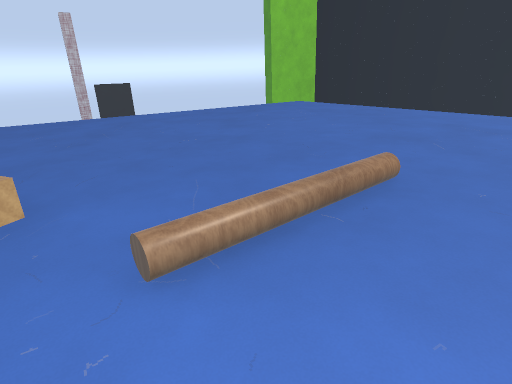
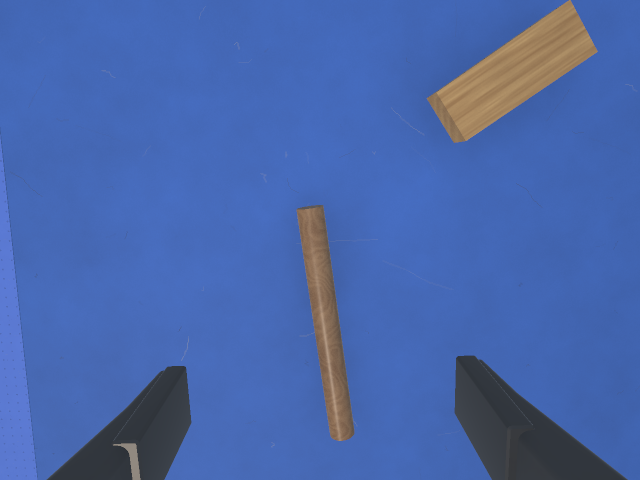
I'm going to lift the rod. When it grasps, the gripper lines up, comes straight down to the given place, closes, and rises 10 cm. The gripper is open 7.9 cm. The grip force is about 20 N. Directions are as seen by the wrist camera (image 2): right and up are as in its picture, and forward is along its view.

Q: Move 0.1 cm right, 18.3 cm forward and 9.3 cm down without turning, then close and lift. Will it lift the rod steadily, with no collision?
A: Yes
